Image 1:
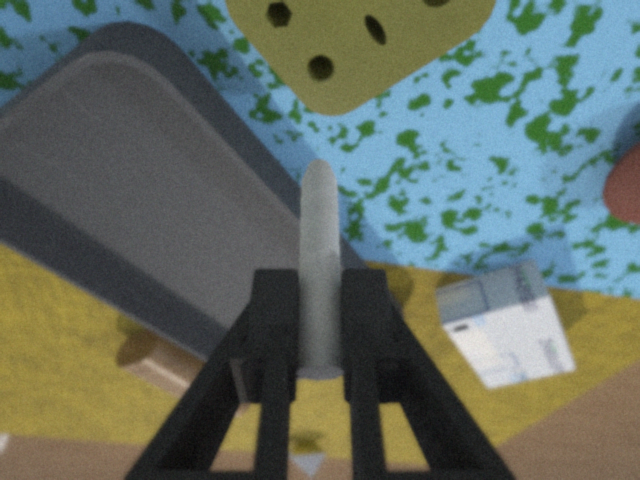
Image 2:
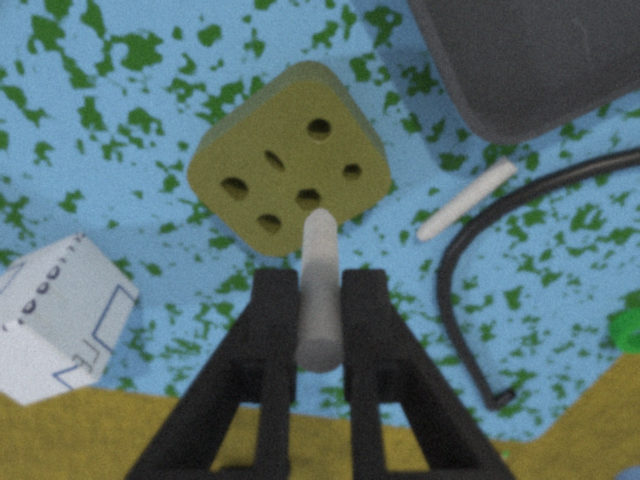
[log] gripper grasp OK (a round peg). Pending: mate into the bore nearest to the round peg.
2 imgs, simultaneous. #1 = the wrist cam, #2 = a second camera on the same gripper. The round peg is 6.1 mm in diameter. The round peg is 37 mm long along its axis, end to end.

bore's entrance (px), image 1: (320, 68)
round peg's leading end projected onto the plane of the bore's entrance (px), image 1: (318, 63)
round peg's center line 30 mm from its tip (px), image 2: (319, 319)
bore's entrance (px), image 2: (319, 130)
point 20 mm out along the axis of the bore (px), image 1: (321, 117)
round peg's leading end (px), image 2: (320, 217)

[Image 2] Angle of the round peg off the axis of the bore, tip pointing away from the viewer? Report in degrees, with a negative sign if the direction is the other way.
7

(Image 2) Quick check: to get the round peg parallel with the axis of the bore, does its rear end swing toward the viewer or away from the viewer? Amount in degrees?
away, 7°
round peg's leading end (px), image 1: (319, 166)

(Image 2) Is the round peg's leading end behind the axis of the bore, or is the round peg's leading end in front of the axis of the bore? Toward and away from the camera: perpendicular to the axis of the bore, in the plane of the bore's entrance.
behind
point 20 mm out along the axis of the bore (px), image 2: (318, 168)
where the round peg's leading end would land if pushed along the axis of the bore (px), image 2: (321, 135)
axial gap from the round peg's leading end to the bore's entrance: 37 mm
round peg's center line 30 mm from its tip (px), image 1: (320, 324)
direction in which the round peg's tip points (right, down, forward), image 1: [0.00, -0.82, 0.57]

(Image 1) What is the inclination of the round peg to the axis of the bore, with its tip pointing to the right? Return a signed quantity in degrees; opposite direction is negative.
0

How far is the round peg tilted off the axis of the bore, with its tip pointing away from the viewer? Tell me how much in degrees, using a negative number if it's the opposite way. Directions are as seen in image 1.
-7

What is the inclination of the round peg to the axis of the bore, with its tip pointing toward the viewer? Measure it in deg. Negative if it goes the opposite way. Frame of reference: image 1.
7
